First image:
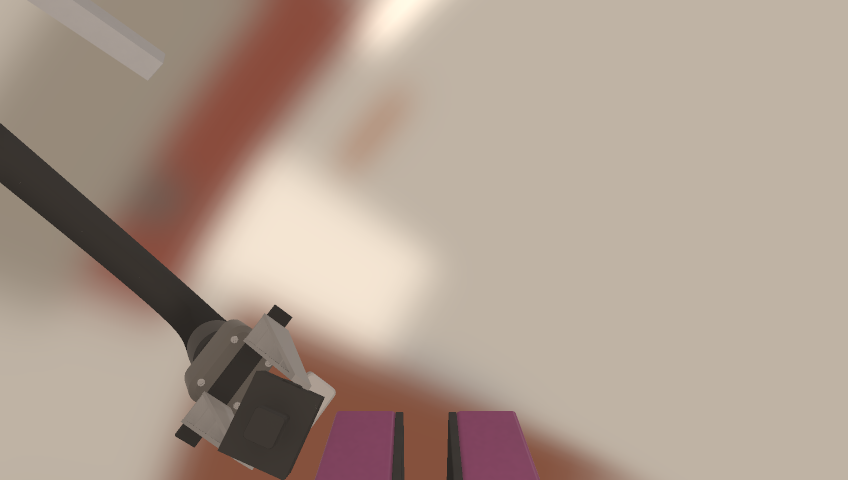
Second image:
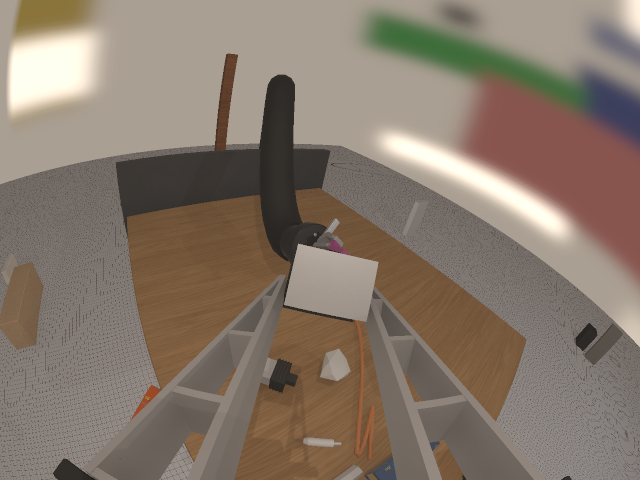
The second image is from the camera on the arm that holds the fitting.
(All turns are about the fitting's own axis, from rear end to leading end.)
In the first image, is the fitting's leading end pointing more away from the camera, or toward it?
Toward
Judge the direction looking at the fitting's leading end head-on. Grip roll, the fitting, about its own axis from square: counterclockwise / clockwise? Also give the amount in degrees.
10.7° counterclockwise
